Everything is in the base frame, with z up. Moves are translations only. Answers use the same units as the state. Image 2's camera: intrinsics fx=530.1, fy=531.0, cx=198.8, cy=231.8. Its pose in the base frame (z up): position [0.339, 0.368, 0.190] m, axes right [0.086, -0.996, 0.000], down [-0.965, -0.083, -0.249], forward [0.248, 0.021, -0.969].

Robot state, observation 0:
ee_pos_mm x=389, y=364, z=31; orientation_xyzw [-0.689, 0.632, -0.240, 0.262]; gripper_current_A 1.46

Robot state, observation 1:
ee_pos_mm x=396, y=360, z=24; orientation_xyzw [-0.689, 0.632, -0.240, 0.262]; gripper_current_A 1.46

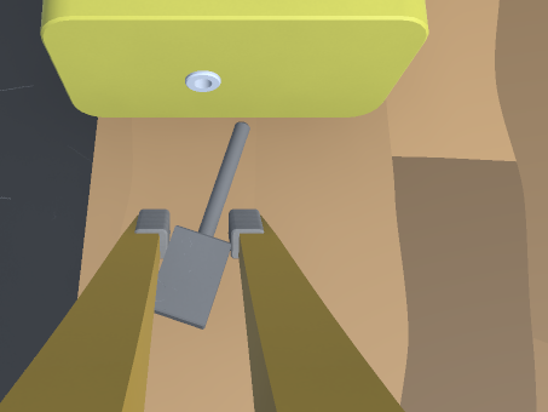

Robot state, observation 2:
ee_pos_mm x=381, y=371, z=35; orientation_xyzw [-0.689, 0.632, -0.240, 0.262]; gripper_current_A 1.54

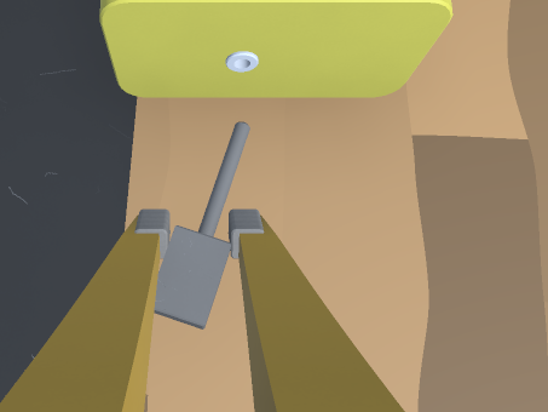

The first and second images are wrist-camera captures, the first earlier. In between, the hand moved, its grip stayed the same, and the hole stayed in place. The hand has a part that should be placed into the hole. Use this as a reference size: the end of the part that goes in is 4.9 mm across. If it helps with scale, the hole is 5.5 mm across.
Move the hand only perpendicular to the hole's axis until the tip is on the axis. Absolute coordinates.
x=381, y=371, z=35
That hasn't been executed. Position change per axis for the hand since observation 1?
x=-15, y=11, z=11
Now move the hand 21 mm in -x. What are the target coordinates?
x=360, y=371, z=35
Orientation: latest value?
[-0.689, 0.632, -0.240, 0.262]
